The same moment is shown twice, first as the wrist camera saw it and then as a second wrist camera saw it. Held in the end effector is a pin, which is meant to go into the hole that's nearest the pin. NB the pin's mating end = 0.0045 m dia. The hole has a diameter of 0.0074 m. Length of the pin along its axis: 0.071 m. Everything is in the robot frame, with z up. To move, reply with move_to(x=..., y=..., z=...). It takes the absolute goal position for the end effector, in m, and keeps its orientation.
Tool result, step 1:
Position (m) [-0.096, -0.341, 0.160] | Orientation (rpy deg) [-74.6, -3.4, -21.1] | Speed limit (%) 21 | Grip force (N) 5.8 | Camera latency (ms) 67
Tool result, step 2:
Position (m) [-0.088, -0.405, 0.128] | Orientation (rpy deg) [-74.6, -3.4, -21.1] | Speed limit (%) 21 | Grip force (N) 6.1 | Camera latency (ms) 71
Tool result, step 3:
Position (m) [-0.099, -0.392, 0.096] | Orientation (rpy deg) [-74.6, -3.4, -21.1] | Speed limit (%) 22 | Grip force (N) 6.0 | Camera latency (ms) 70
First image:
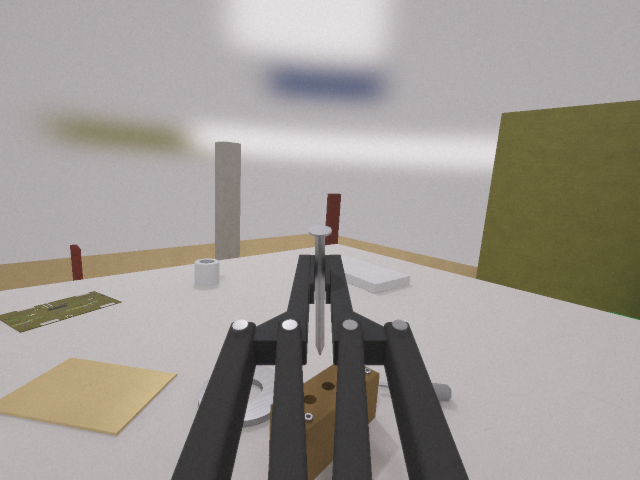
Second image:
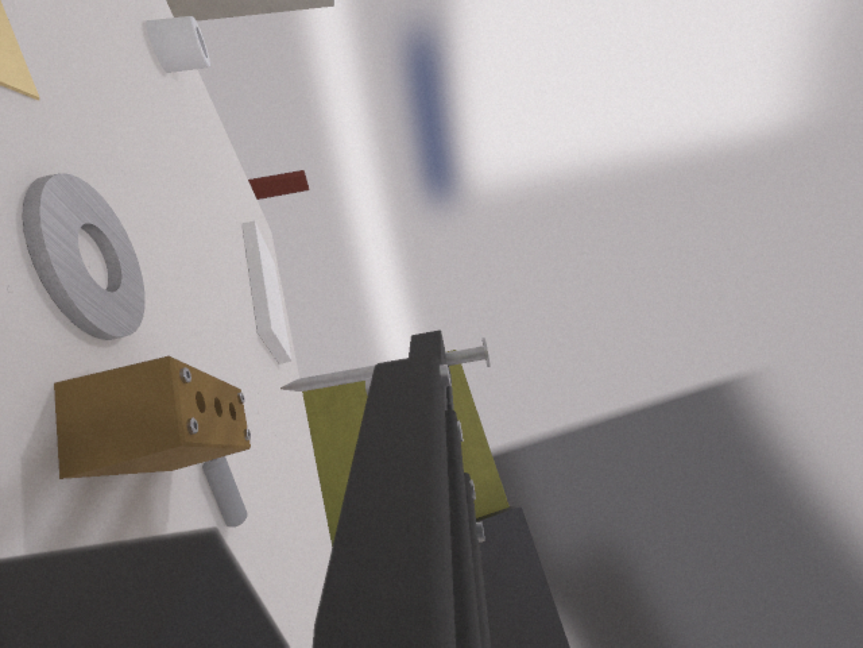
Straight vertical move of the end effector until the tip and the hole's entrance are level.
move_to(x=-0.099, y=-0.392, z=0.072)
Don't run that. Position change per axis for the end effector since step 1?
[-0.003, -0.051, -0.064]
